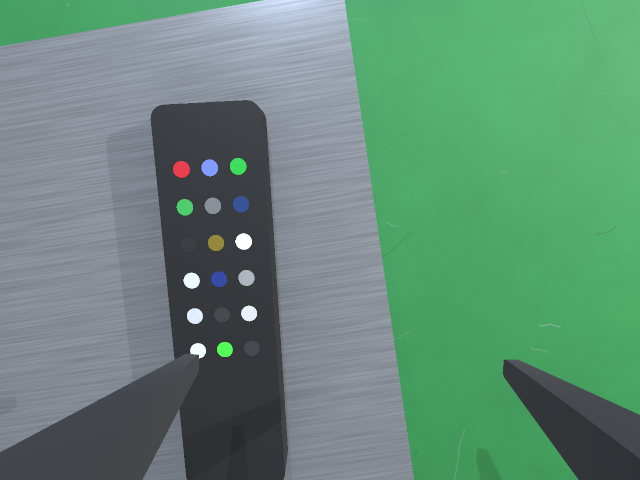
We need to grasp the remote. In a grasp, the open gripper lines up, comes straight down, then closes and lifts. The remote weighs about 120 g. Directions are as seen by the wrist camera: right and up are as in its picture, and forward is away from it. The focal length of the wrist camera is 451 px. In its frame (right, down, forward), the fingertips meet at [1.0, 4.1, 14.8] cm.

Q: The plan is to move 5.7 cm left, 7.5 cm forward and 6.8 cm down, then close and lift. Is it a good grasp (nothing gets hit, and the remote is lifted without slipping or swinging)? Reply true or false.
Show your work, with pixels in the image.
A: Open fingertips: [124, 458] and [325, 462]
Their height above the table: 0.4 cm
Way in: clear.
The fingers overlap it by 1.4 cm from their tips.
Width at the pads: 4.5 cm
Once gripped, the pads press on it head-on.
Weight: about 120 g
Center of mass: [225, 300], 8.4 cm horizontally from the middle of where it's gripped
The pads can hold that.
Answer: true

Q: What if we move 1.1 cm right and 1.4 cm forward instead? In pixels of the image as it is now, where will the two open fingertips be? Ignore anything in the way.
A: [241, 351] and [518, 355]

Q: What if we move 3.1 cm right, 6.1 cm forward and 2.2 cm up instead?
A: [300, 279] and [516, 283]

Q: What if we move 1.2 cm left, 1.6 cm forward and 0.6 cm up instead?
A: [178, 334] and [452, 338]

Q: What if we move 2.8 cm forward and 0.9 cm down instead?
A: [218, 365] and [473, 370]

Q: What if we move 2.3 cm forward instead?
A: [215, 345] and [478, 349]

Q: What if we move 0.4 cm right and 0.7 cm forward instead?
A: [216, 356] and [507, 361]

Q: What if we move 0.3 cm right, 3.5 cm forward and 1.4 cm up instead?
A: [228, 304] and [474, 308]

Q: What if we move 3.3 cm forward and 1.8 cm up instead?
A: [220, 295] and [469, 299]
